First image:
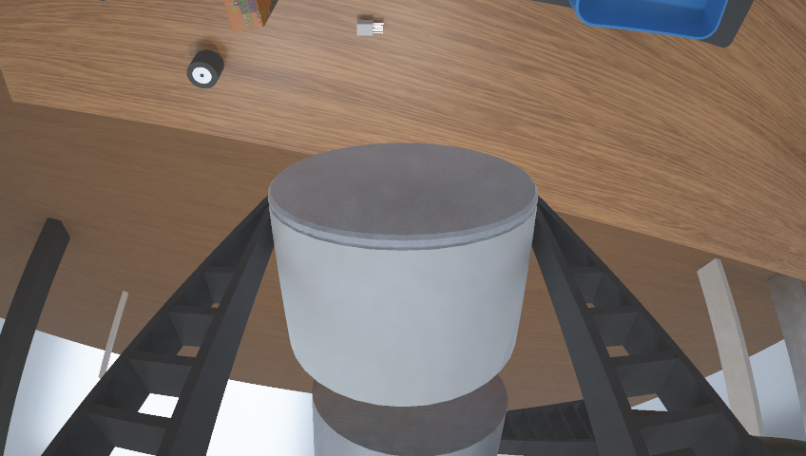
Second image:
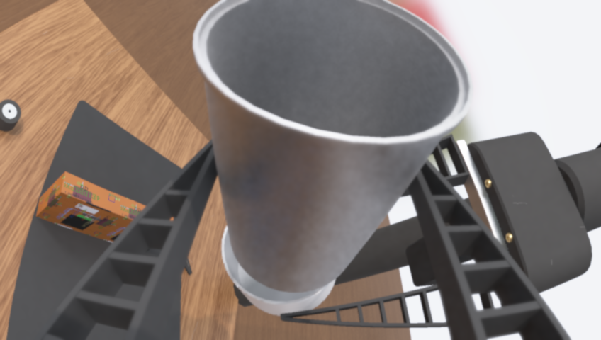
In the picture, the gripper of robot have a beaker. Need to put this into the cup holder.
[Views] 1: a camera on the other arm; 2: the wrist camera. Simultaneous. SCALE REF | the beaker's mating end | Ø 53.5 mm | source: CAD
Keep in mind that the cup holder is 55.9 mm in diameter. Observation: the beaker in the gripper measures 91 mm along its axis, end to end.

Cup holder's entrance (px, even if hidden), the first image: (403, 323)
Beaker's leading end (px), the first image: (410, 387)
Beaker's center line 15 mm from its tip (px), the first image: (407, 427)
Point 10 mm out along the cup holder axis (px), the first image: (403, 351)
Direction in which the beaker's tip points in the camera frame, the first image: [0.05, -0.96, -0.29]
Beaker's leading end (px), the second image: (293, 231)
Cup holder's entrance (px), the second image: (281, 243)
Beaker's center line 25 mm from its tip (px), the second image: (300, 200)
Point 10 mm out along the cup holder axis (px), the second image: (280, 235)
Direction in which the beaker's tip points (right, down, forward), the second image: [-0.13, 0.60, 0.79]
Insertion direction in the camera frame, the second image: [0.02, 0.54, 0.84]
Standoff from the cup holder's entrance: 18.0 mm
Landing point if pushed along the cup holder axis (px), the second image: (294, 246)
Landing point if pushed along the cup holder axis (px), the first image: (411, 337)
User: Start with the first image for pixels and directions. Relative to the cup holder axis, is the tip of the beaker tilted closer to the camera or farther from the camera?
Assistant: Farther
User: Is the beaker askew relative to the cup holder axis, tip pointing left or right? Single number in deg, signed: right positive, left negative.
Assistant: 3
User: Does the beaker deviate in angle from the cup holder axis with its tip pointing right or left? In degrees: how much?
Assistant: 3 degrees right
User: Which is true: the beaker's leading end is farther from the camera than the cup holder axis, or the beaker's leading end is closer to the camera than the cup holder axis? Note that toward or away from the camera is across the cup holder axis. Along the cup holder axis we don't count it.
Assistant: Closer
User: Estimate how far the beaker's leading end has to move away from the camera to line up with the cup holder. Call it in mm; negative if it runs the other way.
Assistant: 5.8
